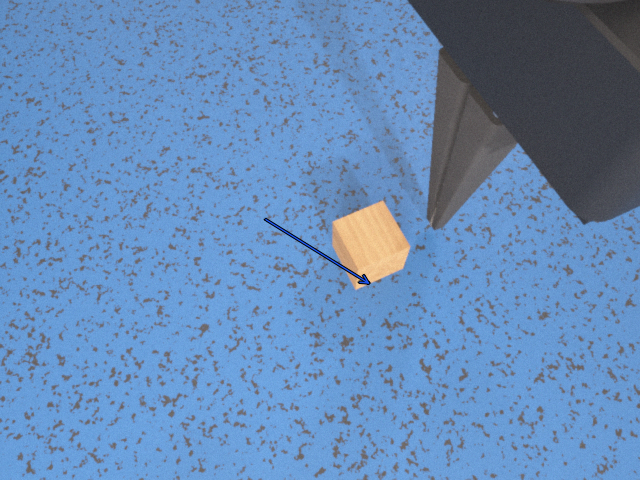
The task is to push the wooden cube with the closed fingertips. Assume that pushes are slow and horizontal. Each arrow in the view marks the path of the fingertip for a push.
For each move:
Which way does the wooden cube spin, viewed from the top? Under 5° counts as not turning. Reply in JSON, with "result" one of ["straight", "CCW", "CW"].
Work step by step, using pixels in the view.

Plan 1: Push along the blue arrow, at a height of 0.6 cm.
Center of mass: [368, 246]
Path: [265, 219] to [368, 283]
Looking along the push, its line passes 1.4 cm right of the center of mass.
Pushing on the right turns it counterclockwise.
Answer: {"result": "CCW"}
